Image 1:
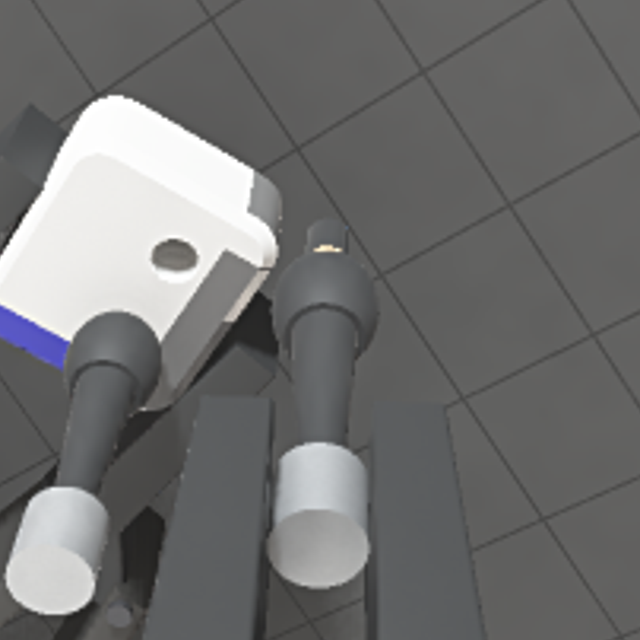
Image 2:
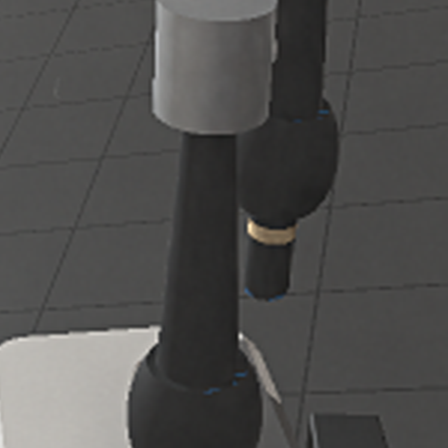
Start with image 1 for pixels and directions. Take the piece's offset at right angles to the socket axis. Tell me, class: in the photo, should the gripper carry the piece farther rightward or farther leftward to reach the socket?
It should carry it farther leftward.
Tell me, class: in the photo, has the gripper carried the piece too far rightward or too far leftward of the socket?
It has carried it too far rightward.
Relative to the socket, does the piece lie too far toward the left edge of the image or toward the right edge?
It lies too far toward the right edge.
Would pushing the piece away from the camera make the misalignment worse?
No
